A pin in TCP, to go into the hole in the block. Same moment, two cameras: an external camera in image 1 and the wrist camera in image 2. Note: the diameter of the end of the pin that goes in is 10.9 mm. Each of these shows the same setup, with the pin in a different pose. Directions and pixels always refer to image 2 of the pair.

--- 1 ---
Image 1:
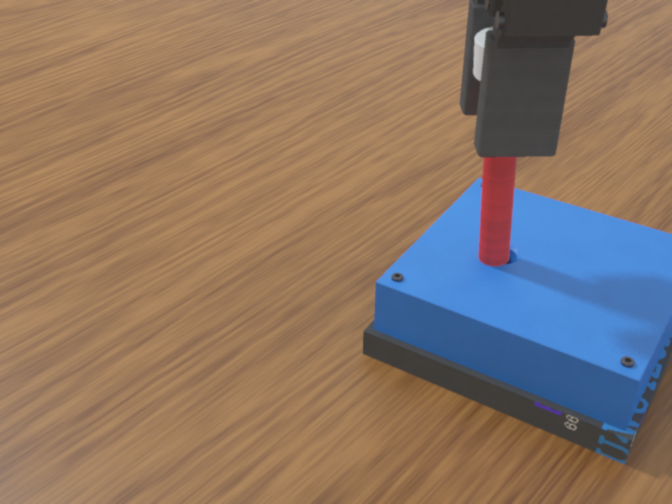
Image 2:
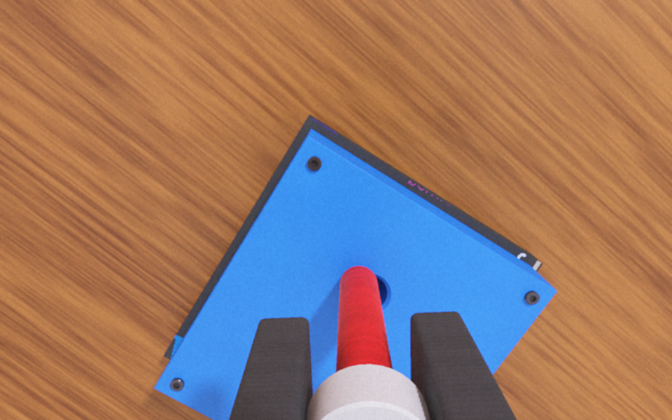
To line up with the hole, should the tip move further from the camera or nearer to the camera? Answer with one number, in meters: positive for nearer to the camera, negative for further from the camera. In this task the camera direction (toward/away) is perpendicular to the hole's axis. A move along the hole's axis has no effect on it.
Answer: -0.0040
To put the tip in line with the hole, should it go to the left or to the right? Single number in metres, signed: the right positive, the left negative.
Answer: 0.0025
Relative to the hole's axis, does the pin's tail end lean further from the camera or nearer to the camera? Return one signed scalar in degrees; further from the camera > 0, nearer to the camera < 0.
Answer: -4
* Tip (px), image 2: [358, 283]

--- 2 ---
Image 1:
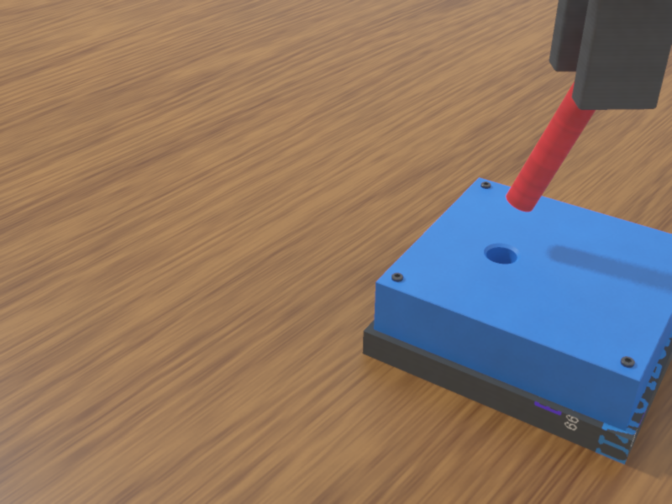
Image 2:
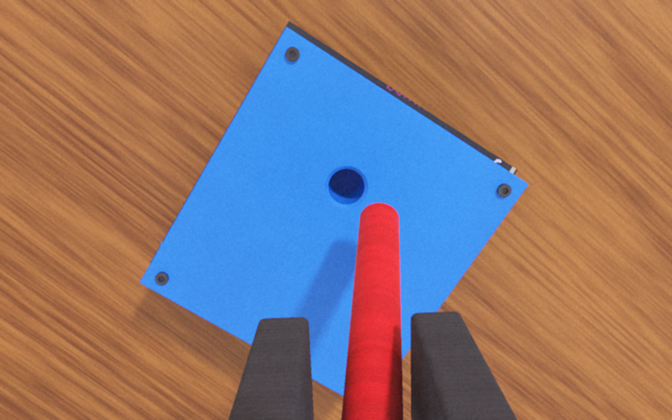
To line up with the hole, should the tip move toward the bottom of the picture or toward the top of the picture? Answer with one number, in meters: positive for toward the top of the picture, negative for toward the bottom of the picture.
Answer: 0.0058
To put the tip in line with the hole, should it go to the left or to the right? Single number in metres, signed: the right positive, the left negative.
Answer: -0.0087
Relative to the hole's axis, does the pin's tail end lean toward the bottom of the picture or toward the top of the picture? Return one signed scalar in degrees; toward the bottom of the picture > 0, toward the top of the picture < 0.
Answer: 19
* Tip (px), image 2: [379, 219]

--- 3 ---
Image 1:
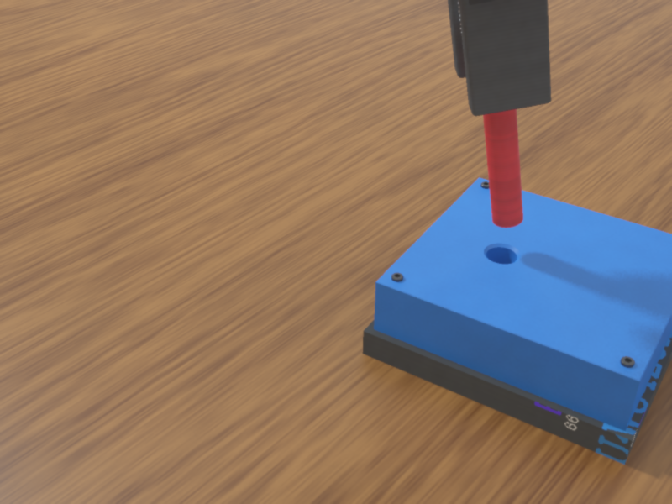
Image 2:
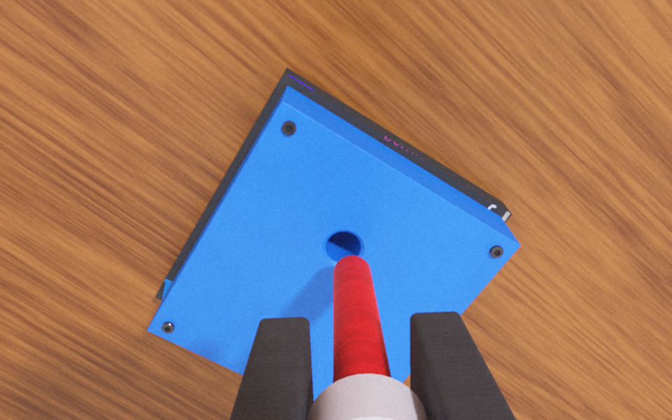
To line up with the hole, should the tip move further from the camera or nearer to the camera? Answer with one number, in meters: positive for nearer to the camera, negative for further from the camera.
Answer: 0.0009
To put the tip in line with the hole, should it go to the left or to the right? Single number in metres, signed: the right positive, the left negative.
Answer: -0.0022
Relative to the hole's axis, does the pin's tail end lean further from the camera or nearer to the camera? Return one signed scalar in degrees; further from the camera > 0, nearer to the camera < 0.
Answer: -11
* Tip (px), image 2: [352, 273]

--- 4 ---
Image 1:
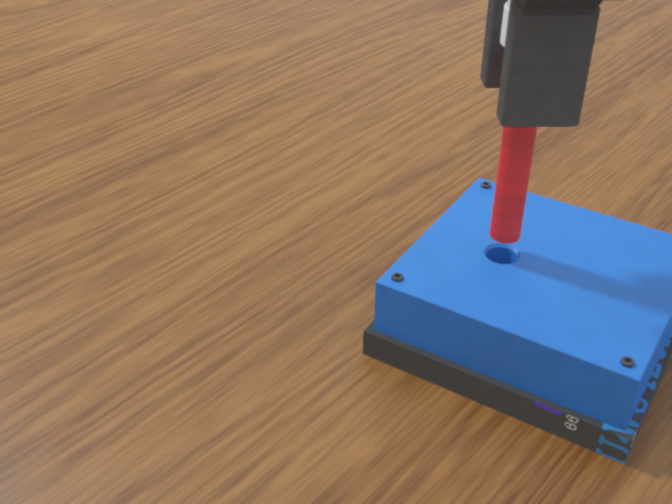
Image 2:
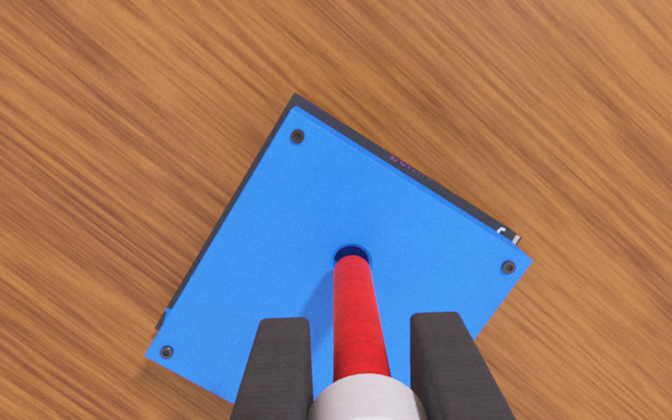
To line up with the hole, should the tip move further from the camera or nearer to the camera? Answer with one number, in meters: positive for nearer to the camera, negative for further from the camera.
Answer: 0.0000
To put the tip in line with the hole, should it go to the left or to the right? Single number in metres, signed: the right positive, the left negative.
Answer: 0.0000
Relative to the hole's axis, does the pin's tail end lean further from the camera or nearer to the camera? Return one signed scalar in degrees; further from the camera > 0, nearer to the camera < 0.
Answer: 0
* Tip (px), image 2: [352, 273]

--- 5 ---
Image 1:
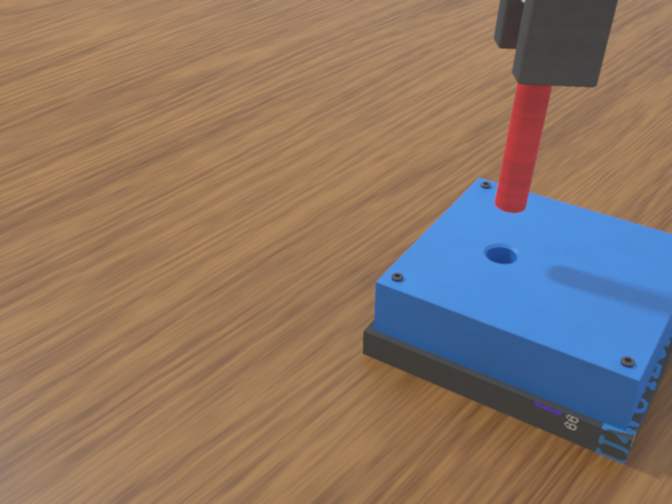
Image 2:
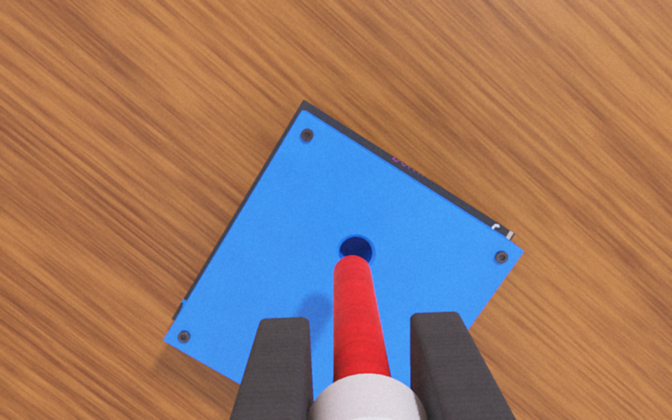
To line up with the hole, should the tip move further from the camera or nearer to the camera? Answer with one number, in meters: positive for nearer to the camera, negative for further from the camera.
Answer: -0.0002
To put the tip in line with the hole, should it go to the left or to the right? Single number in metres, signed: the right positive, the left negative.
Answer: 0.0017
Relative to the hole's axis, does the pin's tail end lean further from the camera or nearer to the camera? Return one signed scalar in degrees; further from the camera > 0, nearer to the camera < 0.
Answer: 3
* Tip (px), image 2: [352, 273]
